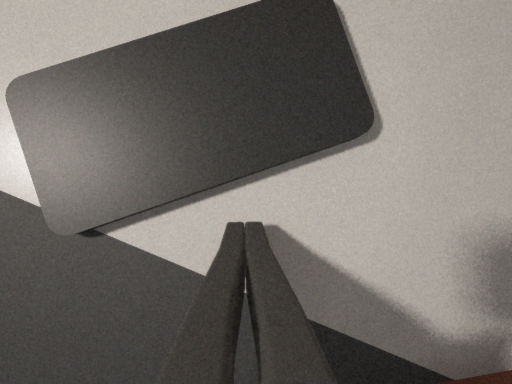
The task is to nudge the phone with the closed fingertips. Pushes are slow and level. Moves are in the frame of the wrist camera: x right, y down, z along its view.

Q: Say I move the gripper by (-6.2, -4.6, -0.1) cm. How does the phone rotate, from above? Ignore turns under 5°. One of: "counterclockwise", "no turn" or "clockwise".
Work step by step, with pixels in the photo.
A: The push goes from (244, 243) to (108, 141).
In the photo, it goes mostly left.
The center of mass is at (195, 109).
The push's line passes below the center of mass.
Pushing left, below the center of mass, turns it clockwise.
Answer: clockwise
